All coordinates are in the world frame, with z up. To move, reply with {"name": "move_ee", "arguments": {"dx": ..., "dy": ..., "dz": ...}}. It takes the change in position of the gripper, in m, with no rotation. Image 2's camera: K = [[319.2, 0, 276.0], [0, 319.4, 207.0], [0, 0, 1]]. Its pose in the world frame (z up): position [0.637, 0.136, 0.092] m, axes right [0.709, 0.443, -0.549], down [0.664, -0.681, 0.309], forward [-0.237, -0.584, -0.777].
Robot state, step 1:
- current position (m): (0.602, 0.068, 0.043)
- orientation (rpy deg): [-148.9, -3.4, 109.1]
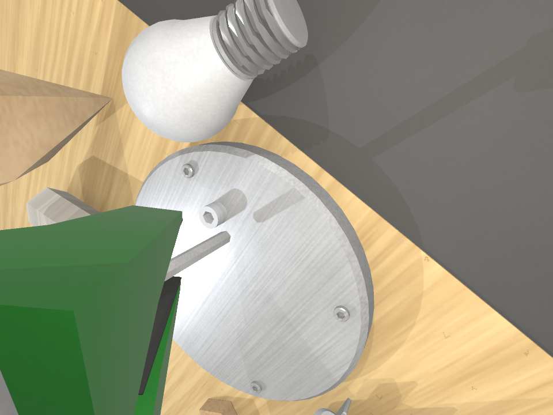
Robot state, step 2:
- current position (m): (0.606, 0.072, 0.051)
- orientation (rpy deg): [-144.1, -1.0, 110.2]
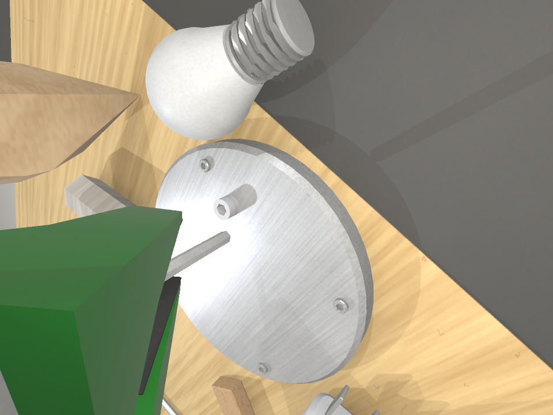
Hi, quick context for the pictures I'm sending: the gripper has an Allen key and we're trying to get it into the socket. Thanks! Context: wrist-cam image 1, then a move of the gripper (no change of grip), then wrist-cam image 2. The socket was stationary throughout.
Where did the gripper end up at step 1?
(0.602, 0.068, 0.043)
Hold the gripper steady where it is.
{"name": "move_ee", "arguments": {"dx": 0.000, "dy": 0.000, "dz": 0.000}}
